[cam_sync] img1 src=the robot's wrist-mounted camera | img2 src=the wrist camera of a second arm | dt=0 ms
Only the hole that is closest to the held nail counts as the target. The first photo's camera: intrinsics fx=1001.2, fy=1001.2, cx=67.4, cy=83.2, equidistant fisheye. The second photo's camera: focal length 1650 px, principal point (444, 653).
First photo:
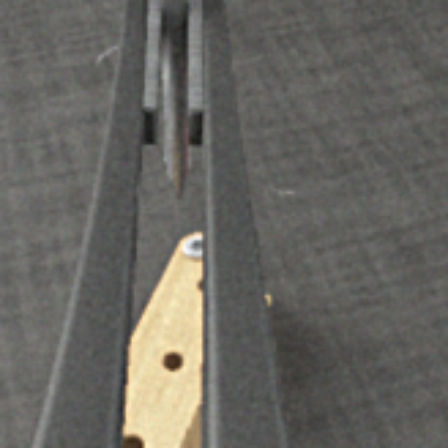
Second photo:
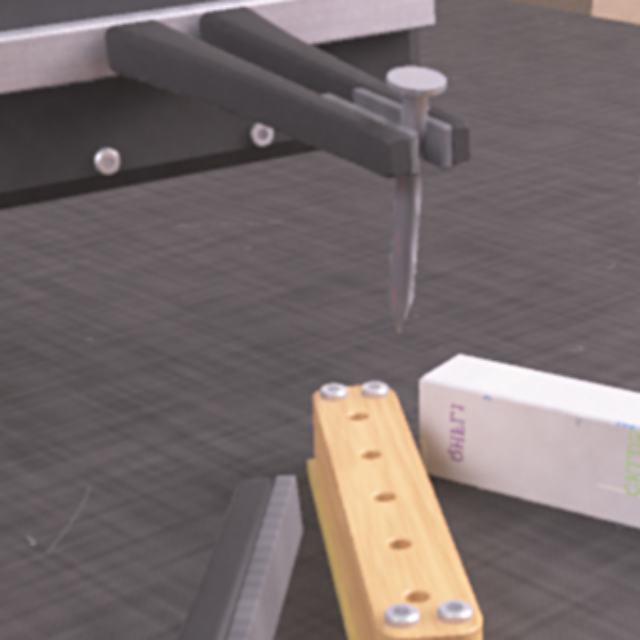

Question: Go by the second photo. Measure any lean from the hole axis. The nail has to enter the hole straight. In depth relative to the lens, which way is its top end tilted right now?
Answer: Toward the lens
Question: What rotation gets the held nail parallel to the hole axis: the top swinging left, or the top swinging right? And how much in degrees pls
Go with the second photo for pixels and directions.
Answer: 4 degrees left
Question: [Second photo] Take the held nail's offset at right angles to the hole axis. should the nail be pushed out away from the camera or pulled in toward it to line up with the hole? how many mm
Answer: pushed out away from the camera, 4.2 mm
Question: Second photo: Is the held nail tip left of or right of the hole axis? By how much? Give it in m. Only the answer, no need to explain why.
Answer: 0.0001 m left
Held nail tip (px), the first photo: (179, 197)
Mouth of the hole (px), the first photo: (173, 361)
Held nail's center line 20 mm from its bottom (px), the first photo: (176, 91)
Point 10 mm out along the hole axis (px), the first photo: (172, 330)
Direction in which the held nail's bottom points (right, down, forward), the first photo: [0.08, 0.87, 0.49]
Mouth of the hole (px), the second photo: (399, 543)
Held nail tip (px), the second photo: (397, 331)
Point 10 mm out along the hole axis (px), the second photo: (398, 493)
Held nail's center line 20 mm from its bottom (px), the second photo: (406, 218)
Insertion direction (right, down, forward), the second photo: [-0.01, 0.86, 0.51]
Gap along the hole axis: 0.0414 m
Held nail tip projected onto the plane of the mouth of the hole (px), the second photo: (398, 554)
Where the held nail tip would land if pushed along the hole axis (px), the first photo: (184, 345)
